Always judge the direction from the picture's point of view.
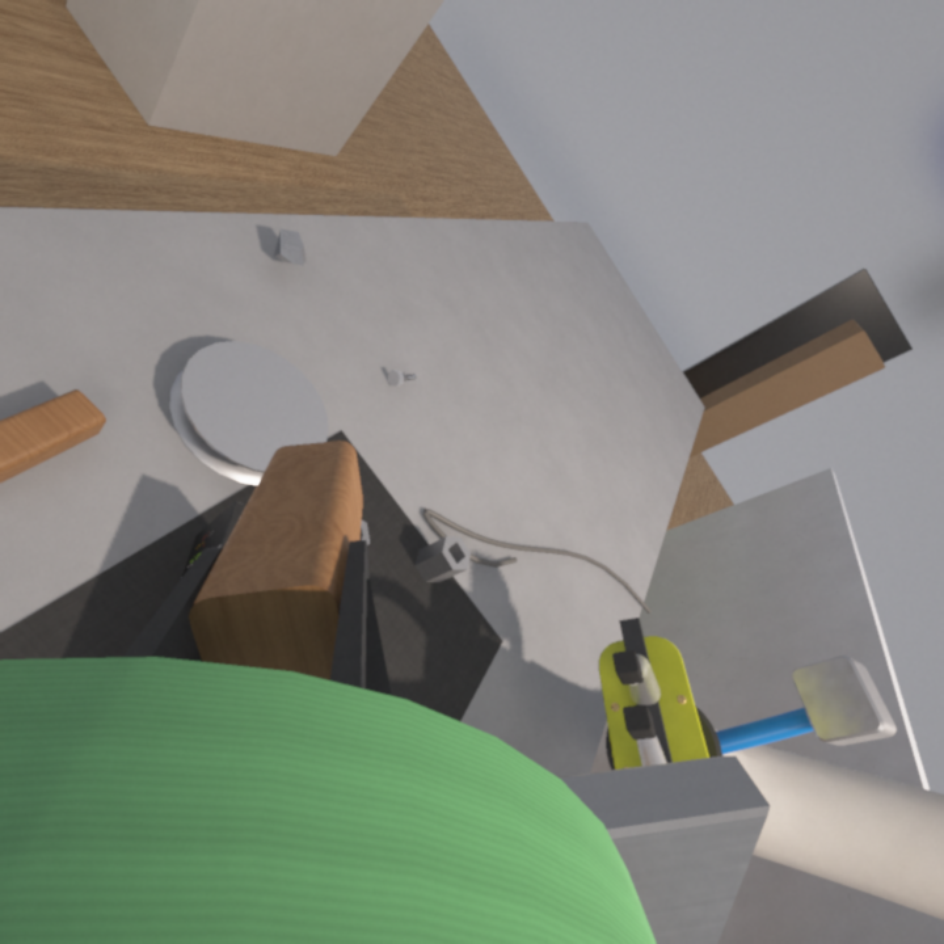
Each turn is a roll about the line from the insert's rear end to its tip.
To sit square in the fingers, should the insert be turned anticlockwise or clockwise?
clockwise
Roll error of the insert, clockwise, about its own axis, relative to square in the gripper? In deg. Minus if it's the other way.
-5
